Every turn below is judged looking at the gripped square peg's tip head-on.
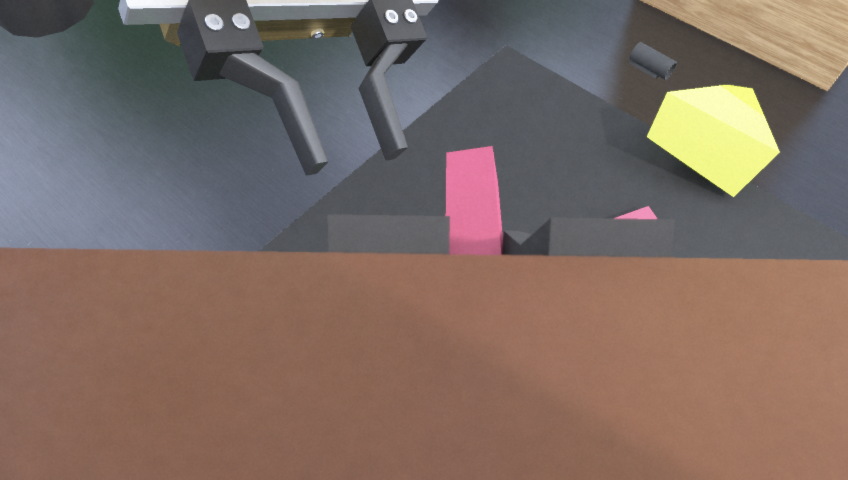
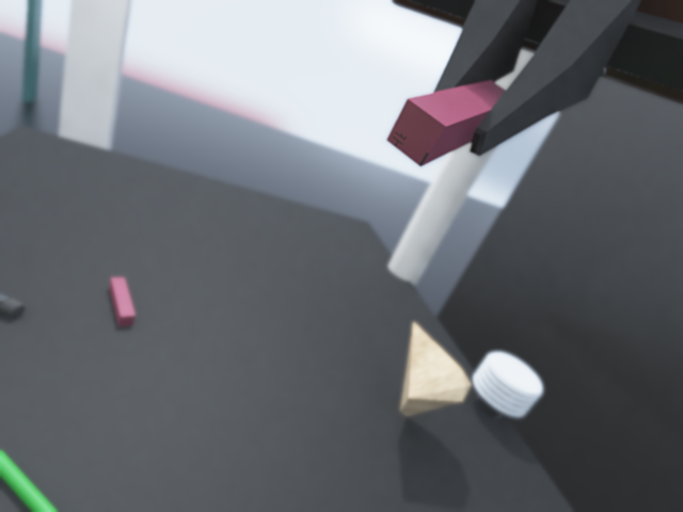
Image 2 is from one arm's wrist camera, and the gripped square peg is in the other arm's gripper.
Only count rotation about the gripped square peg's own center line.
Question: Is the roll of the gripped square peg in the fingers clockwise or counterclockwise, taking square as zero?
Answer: clockwise
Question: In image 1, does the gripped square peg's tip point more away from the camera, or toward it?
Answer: away
